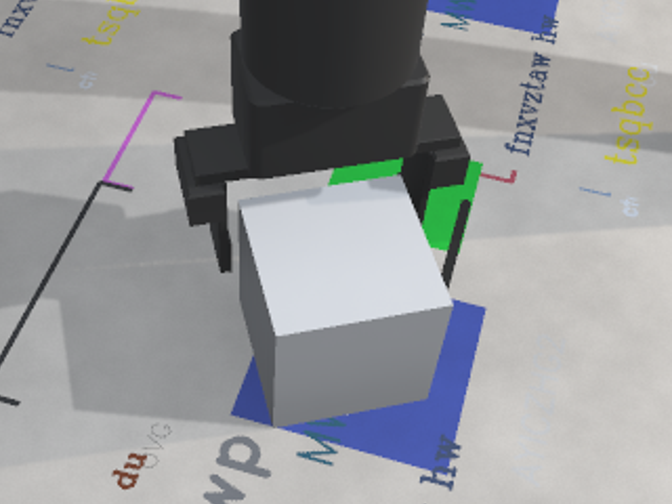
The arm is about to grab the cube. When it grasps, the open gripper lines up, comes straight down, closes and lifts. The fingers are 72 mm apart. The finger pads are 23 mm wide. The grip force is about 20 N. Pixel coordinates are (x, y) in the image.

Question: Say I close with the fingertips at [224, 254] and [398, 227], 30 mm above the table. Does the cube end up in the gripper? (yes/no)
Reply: yes
